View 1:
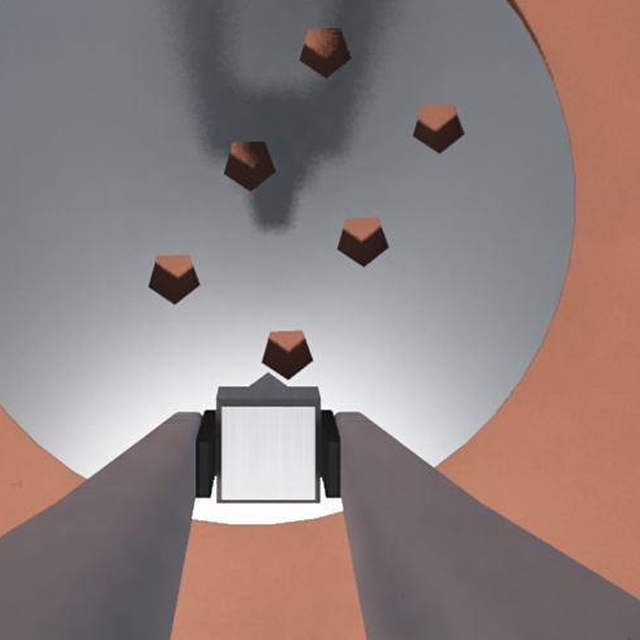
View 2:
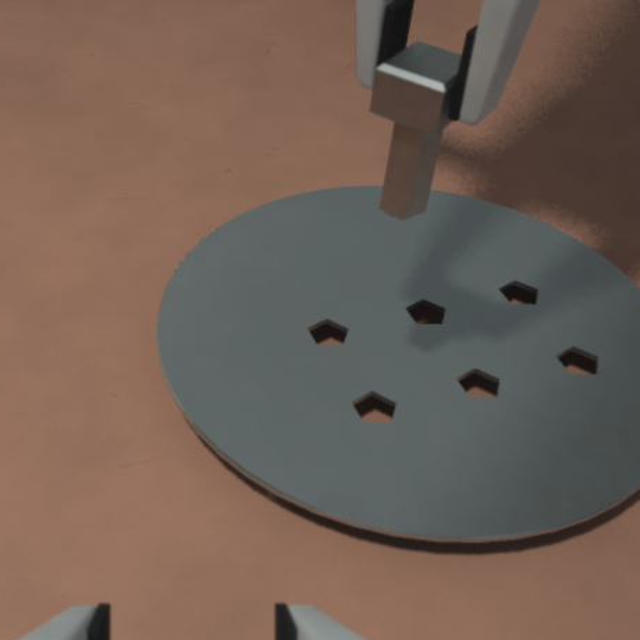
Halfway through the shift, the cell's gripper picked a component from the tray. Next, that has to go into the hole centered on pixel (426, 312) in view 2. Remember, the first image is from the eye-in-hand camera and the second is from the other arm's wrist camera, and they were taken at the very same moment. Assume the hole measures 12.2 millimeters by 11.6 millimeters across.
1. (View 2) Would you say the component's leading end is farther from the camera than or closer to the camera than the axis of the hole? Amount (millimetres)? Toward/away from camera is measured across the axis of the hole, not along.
closer, 40.7 mm
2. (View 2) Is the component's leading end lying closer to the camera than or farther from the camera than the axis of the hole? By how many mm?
closer, 40.7 mm
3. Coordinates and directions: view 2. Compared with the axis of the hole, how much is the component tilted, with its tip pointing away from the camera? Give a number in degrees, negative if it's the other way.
0
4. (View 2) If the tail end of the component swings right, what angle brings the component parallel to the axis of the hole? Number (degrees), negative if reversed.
0
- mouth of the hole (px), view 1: (249, 164)
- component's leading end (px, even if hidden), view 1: (268, 402)
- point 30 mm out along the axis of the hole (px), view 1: (246, 163)
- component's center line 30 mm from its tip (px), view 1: (268, 445)
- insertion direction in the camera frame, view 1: [0.00, 0.00, 1.00]
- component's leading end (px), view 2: (401, 208)
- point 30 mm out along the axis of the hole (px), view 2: (446, 229)
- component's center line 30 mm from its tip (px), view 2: (425, 83)
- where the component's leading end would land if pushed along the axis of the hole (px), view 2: (363, 397)
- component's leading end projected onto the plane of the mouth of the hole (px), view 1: (268, 346)
